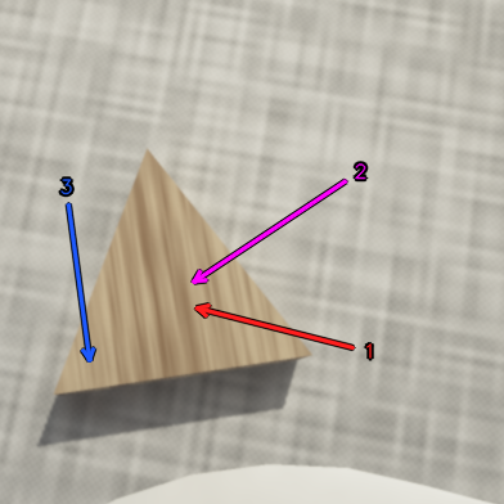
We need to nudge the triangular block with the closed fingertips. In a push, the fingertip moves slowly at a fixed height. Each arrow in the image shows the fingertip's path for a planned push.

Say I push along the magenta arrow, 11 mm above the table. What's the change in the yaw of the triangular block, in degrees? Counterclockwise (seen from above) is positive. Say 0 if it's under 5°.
0
